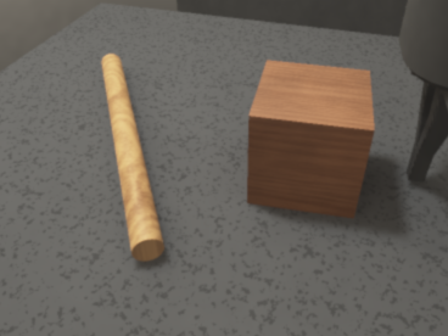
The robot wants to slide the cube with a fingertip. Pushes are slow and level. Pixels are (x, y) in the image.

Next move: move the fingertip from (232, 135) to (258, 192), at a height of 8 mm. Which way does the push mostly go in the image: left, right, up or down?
down

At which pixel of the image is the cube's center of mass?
(308, 136)

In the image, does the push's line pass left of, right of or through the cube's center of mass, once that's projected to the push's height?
Left of it

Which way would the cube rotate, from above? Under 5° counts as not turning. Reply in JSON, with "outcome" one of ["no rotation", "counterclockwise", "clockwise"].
{"outcome": "counterclockwise"}
